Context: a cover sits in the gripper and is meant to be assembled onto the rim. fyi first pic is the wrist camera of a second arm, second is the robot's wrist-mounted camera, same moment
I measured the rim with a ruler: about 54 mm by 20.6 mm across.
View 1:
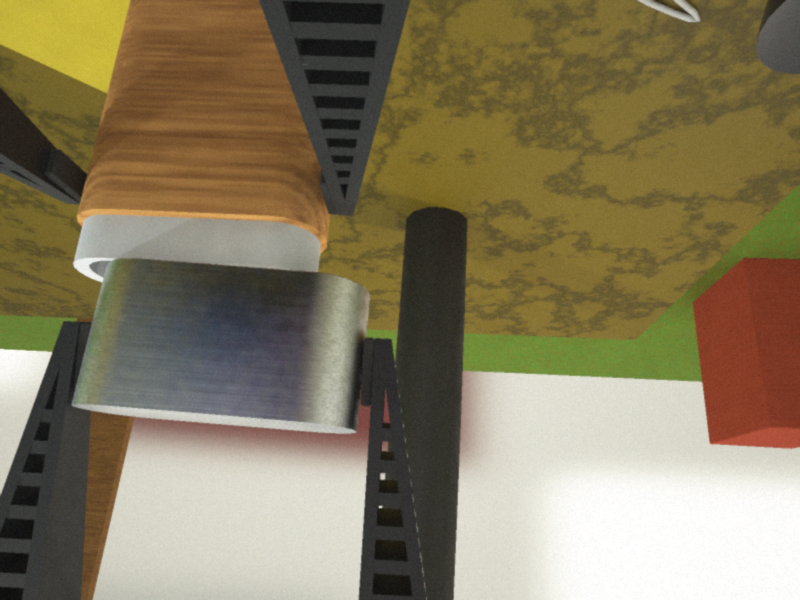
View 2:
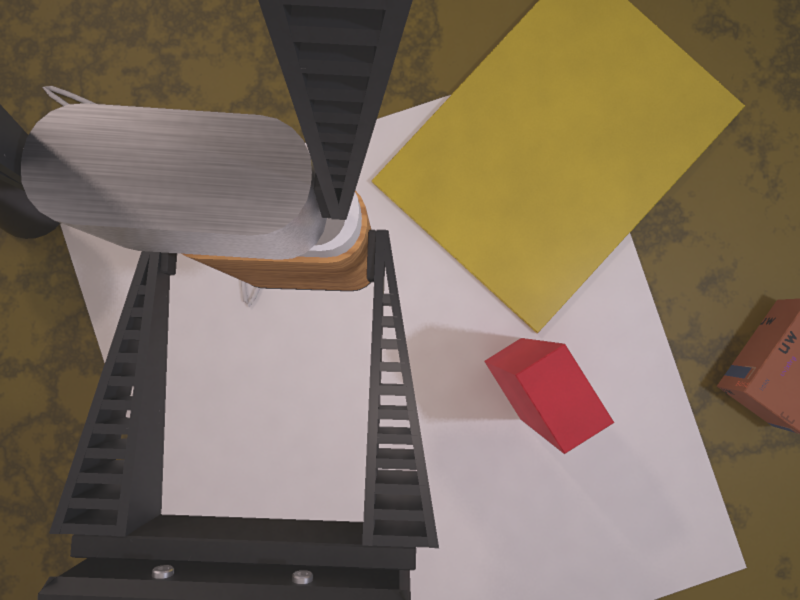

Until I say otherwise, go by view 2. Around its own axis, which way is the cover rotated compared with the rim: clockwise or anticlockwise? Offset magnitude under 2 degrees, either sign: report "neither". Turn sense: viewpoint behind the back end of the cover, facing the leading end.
neither
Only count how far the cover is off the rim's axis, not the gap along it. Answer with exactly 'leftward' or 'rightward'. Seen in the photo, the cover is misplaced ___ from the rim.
leftward
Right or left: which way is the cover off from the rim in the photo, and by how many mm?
Left, 10.2 mm
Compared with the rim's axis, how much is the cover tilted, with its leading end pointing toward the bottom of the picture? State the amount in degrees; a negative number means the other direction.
0
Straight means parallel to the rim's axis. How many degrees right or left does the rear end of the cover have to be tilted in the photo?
2° left.
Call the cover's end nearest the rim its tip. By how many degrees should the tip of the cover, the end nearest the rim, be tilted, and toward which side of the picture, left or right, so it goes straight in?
2° to the right
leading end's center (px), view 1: (241,284)
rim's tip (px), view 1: (198,278)
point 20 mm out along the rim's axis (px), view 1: (183,364)
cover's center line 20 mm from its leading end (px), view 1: (226,371)
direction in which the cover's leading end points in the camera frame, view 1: [0.08, -0.95, 0.30]
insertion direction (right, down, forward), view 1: [0.05, -0.95, 0.30]
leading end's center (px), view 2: (213,207)
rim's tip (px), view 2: (254,209)
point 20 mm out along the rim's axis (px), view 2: (230,186)
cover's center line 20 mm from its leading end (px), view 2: (185,184)
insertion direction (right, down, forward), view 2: [0.01, 0.08, 1.00]
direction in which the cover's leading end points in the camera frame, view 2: [-0.02, 0.08, 1.00]
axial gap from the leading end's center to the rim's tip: 0.9 mm
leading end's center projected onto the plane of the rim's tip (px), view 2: (214,208)
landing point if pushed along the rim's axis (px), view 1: (242,280)
